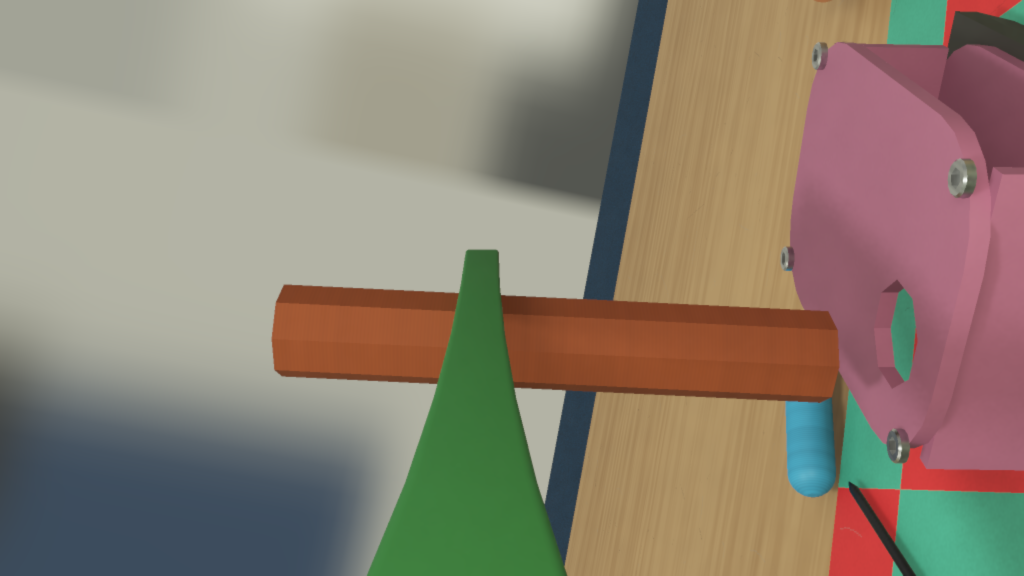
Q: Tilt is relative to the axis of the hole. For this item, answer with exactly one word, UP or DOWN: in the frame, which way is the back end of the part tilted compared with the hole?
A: UP
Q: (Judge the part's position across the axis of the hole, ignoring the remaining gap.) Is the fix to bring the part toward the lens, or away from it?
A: Toward the lens, 4.6 mm.
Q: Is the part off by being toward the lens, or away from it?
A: Away from the lens, 4.6 mm.
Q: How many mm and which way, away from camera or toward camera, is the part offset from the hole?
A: 4.6 mm away from the camera.
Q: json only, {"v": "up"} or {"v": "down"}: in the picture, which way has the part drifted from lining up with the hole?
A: {"v": "down"}
